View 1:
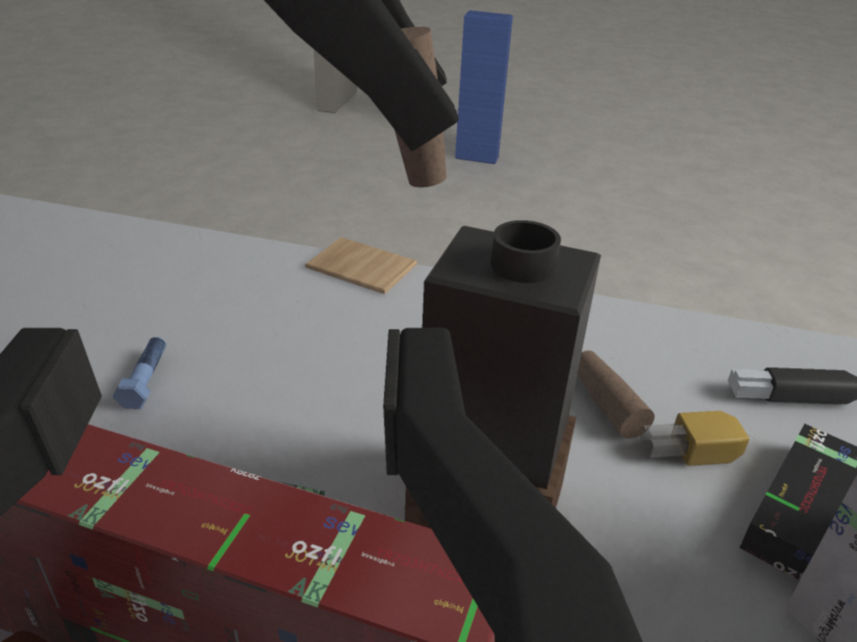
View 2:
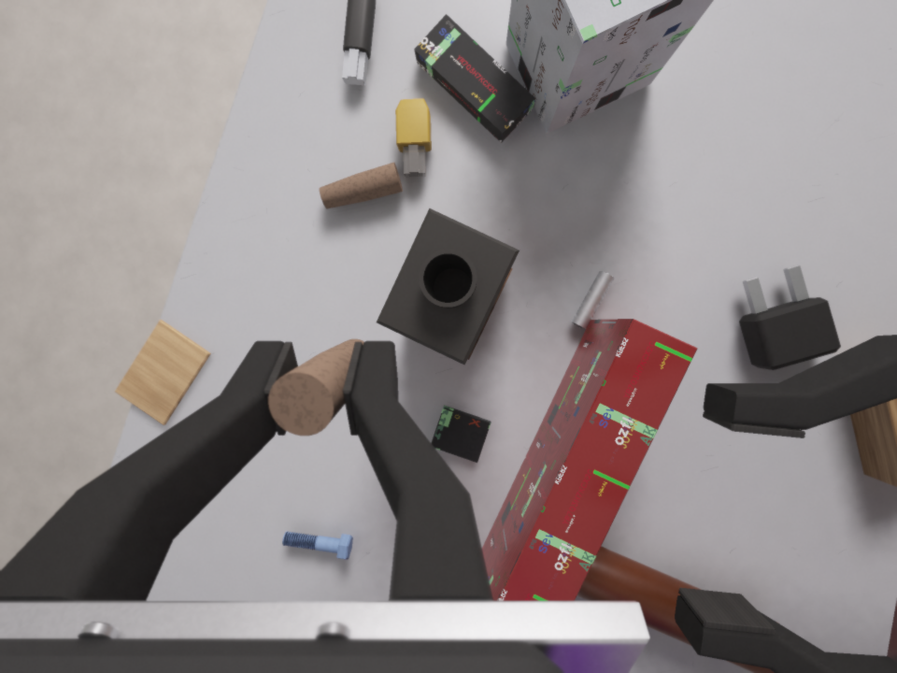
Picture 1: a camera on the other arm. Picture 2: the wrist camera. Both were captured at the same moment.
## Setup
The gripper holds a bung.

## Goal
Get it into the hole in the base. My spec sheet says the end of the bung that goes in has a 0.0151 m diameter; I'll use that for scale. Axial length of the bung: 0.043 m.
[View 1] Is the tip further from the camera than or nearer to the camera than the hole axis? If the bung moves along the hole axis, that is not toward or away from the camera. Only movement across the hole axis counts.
further
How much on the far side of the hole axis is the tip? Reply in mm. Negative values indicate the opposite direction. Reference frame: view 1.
24
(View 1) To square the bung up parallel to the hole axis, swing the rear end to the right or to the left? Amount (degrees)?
right, 12°
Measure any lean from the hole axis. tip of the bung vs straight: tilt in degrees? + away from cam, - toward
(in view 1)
-2°
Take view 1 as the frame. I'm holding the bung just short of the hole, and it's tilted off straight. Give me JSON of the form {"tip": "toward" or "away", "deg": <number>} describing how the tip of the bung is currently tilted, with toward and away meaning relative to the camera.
{"tip": "toward", "deg": 2}
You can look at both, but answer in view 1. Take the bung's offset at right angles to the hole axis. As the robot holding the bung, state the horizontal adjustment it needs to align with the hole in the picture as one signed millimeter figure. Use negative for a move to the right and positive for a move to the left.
-31 mm
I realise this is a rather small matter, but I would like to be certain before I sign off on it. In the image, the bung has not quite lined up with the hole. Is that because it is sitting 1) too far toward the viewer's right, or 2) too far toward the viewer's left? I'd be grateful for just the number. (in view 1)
2
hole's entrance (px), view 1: (527, 236)
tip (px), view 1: (427, 179)
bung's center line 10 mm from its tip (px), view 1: (422, 148)
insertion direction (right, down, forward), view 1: [-0.04, 0.81, 0.58]
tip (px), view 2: (355, 356)
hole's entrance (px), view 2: (447, 278)
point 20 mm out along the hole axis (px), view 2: (444, 271)
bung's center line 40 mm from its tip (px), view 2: (306, 399)
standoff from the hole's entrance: 4 mm
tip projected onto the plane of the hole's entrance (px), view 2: (358, 355)
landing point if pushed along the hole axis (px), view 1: (427, 190)
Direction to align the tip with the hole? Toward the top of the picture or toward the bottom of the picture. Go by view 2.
up
